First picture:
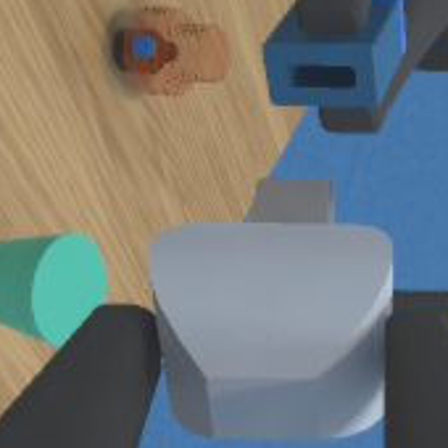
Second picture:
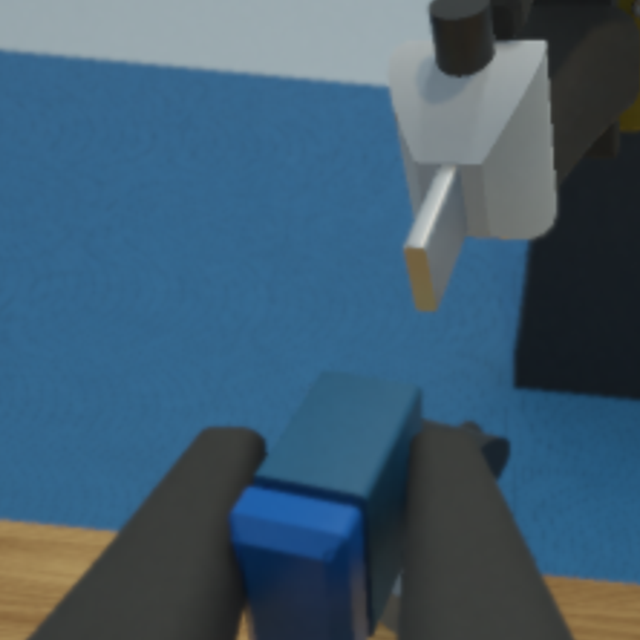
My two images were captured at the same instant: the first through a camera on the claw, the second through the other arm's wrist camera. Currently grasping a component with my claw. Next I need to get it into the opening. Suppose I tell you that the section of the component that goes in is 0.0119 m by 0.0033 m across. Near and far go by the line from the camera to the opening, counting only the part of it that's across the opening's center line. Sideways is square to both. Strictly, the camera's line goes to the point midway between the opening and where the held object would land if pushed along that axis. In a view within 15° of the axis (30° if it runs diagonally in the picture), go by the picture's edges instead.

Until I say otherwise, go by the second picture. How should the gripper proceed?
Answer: Swing the component's back end 5° to the right and 11° away from the viewer, pivoting on its tip. Roll it 5° anticlockwise, as seen from its back end. Shift the component 5 mm to the right and 2 mm away from the viewer. Then push it straight in.

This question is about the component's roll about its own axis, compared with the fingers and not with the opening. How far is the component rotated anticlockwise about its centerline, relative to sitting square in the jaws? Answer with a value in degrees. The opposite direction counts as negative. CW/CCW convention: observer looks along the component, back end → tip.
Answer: 0
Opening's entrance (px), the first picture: (320, 76)
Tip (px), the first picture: (296, 187)
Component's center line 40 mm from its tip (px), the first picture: (270, 362)
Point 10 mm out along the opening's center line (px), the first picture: (304, 102)
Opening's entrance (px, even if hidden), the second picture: (374, 447)
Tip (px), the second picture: (420, 280)
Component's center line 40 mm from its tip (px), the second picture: (487, 114)
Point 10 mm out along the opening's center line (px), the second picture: (400, 398)
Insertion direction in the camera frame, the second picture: [-0.27, 0.60, -0.75]
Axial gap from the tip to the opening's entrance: 31 mm
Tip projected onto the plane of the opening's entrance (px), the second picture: (343, 414)
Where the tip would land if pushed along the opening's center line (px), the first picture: (345, 96)
